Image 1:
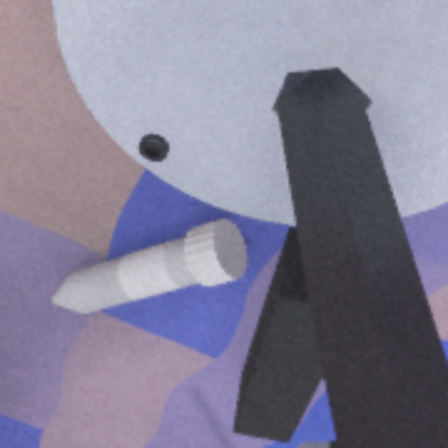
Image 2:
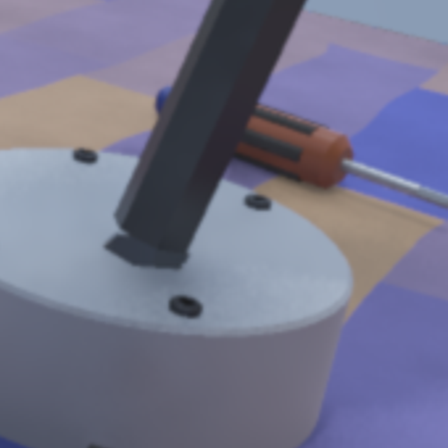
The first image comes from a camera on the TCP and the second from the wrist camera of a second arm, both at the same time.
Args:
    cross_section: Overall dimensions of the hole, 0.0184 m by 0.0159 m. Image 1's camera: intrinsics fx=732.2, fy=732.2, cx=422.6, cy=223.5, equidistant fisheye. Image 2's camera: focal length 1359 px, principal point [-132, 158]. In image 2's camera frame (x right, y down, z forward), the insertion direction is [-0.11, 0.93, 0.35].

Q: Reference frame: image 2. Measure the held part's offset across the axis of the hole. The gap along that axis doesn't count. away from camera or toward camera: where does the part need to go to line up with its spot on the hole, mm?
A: toward camera, 1 mm
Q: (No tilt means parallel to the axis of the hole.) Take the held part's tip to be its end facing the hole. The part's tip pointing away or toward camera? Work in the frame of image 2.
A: toward
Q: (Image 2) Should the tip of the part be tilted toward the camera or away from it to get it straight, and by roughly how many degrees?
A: Away from the camera, 7°
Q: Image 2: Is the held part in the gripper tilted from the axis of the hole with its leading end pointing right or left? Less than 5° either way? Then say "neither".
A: Left
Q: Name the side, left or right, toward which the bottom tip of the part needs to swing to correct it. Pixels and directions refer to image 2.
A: right
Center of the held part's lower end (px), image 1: [319, 111]
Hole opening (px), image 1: [321, 105]
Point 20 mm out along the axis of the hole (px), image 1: [309, 182]
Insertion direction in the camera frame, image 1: [0.00, -0.74, 0.67]
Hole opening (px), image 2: [146, 250]
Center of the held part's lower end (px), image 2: [149, 234]
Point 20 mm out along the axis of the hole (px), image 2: [165, 160]
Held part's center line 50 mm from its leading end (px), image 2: [253, 9]
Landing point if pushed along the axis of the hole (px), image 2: [146, 248]
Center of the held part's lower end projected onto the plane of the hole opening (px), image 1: [321, 101]
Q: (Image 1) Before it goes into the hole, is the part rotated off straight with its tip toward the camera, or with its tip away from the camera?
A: It's rotated with its tip away from the camera.
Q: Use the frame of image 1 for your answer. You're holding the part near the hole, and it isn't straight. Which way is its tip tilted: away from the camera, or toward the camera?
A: away
